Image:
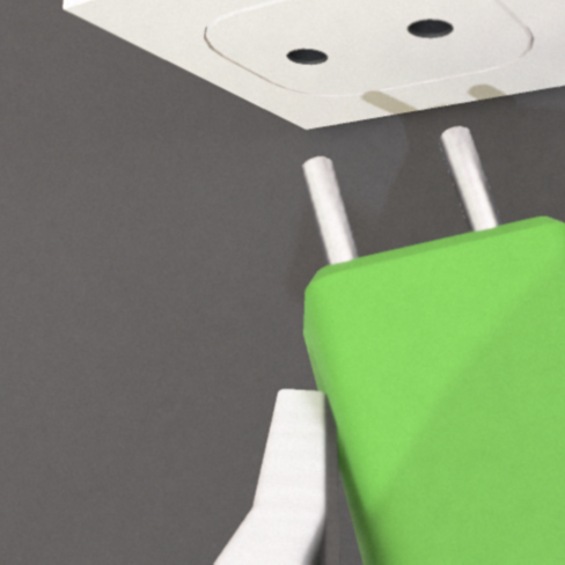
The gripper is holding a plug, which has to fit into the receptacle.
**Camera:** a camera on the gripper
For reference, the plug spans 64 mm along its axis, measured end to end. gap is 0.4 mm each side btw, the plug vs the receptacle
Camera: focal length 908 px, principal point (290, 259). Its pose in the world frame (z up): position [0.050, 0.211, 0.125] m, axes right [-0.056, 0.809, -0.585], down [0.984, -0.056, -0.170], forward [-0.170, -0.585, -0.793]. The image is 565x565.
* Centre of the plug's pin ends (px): (384, 148)
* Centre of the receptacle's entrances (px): (365, 43)
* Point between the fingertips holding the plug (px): (489, 433)
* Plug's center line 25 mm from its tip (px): (440, 322)
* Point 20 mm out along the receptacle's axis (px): (359, 189)
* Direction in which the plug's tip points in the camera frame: [-0.24, -0.90, 0.36]
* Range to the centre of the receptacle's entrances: 12.4 cm
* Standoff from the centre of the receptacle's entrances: 13.4 mm
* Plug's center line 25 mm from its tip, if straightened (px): (377, 335)
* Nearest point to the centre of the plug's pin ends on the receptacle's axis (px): (361, 140)

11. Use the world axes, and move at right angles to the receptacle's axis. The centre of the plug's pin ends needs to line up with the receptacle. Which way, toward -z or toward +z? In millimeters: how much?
+z, 4.1 mm

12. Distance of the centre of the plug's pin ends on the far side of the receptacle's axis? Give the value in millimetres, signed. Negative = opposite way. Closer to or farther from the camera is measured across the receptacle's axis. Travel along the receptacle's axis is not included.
2.9

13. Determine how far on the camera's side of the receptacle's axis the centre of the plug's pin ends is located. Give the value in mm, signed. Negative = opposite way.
-2.9

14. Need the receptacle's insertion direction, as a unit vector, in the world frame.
[-1.00, 0.00, 0.00]

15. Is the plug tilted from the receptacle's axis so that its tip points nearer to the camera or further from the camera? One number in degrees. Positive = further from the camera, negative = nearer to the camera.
11

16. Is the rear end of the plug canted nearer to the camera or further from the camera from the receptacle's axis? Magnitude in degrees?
Nearer, 11°

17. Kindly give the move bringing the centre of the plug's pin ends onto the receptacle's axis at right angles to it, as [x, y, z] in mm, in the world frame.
[0.0, -1.1, 4.1]

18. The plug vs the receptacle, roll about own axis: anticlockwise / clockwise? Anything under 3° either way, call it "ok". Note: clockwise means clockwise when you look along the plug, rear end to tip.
Clockwise

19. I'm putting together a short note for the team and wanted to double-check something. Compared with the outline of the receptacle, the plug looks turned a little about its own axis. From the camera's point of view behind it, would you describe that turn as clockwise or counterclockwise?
Clockwise

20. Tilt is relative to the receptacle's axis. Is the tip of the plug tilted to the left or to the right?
The tip is tilted to the left.

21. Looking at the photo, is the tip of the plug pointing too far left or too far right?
It's pointing too far left.
